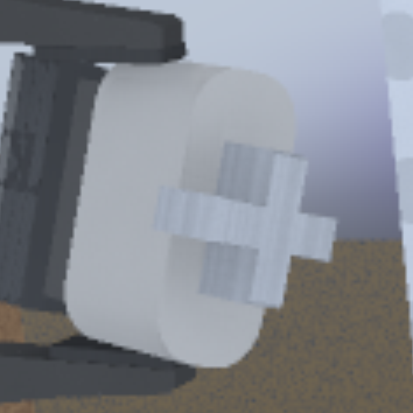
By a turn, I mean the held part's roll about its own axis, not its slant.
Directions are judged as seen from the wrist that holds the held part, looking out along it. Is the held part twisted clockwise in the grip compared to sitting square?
no
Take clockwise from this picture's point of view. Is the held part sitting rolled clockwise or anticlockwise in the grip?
clockwise
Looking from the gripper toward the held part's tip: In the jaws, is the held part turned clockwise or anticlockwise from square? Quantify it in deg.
anticlockwise, 15 degrees
